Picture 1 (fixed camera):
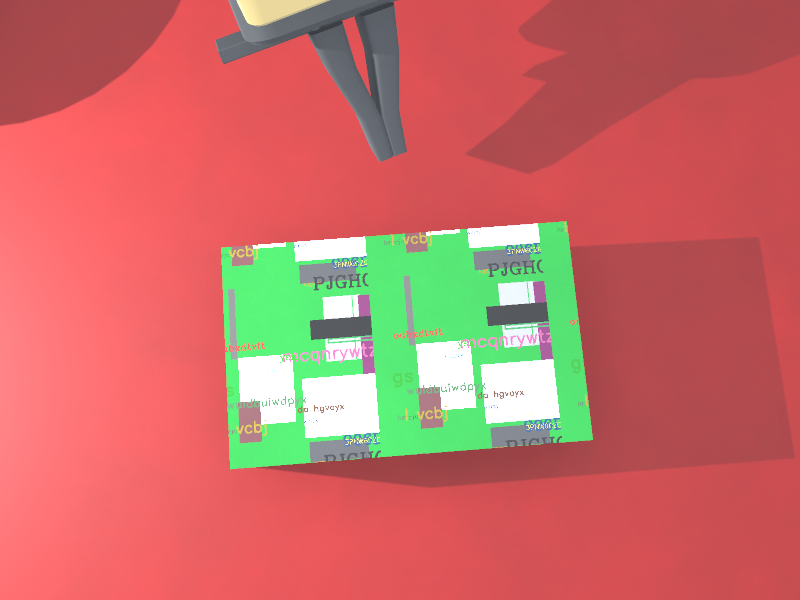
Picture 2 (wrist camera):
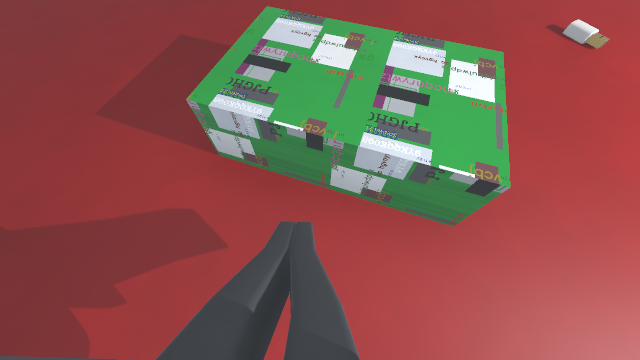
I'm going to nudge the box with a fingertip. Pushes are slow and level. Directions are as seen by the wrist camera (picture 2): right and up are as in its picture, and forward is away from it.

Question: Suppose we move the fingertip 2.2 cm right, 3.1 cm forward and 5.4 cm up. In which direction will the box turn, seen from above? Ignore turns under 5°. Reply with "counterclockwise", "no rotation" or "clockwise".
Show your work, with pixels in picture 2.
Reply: The push goes from (295, 242) to (341, 130).
In picture 2, it goes mostly up.
The center of mass is at (352, 107). Projected to the push's height, it's at (353, 96).
The push's line passes through the center of mass.
Pushing up, through the center of mass, slides it with almost no turn.
Answer: no rotation
